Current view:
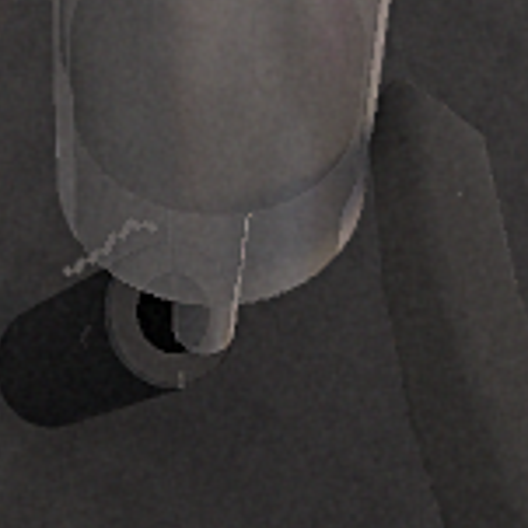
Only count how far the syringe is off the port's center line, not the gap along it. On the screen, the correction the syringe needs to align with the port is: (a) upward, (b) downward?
(a) upward

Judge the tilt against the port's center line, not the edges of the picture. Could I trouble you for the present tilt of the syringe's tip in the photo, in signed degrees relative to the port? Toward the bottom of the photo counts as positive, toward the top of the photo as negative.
+31°

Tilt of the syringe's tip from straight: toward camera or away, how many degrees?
Away, 6°

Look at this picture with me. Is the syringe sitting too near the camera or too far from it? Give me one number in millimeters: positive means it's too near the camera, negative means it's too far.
+1.9 mm

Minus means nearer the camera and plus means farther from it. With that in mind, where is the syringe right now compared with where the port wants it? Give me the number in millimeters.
-1.9 mm
